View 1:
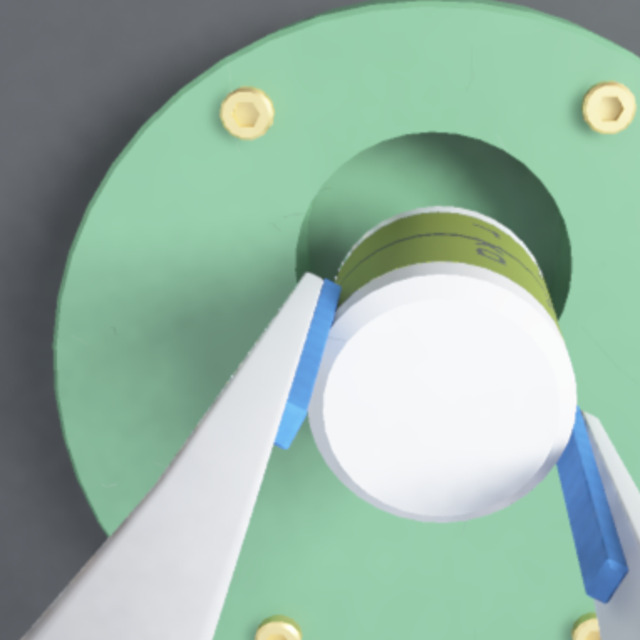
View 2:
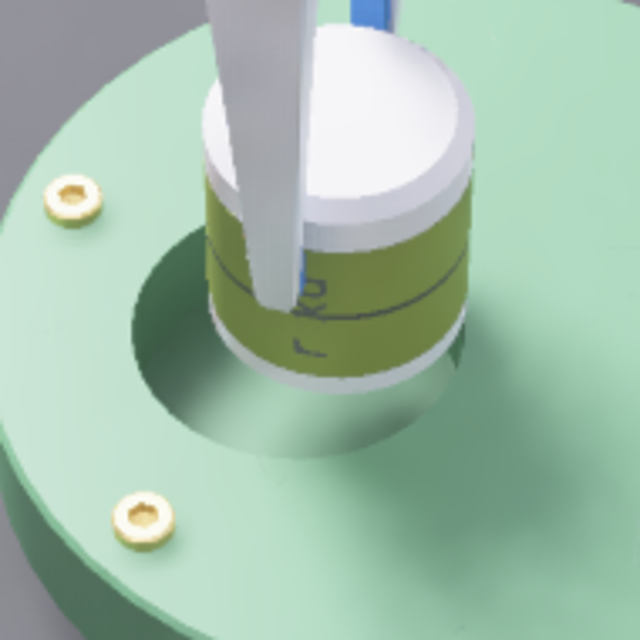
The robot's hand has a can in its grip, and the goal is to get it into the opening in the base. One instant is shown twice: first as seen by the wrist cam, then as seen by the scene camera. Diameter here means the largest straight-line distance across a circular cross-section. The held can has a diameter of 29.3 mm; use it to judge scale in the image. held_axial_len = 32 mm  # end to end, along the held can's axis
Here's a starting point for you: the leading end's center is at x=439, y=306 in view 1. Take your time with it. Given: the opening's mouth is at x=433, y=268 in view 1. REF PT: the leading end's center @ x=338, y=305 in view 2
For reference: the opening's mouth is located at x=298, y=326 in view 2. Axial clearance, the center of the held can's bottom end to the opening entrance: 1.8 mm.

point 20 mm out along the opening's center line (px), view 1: x=433, y=319
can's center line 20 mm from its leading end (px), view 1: x=440, y=364
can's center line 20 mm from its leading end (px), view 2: x=339, y=186
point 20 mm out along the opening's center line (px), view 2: x=295, y=210
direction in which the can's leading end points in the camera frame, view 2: [-0.03, 0.63, 0.78]
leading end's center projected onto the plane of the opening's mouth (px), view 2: x=338, y=315
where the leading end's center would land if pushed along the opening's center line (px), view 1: x=439, y=301
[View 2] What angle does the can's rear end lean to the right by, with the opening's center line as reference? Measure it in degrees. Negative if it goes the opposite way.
+1
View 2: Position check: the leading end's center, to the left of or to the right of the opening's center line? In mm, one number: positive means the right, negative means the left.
+5
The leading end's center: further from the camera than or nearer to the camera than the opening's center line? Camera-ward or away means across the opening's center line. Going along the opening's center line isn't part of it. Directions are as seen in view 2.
further
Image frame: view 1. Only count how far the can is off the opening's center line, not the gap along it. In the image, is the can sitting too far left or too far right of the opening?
Right
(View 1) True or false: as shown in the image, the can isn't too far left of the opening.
True
